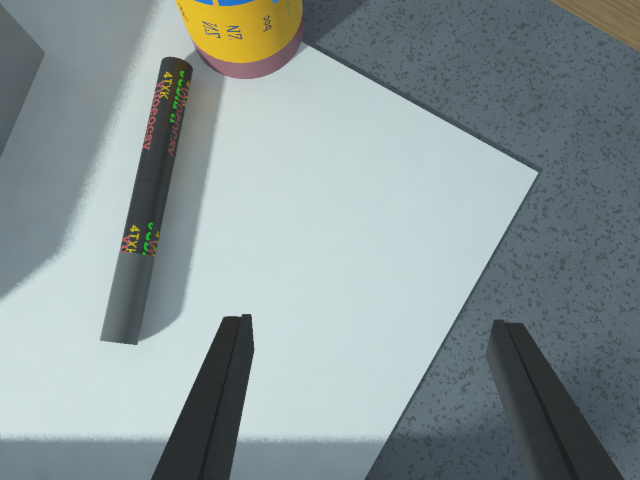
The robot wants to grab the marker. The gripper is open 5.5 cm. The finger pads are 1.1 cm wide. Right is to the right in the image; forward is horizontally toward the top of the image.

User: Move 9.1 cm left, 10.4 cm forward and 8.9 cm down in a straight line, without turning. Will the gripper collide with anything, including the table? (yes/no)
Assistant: no
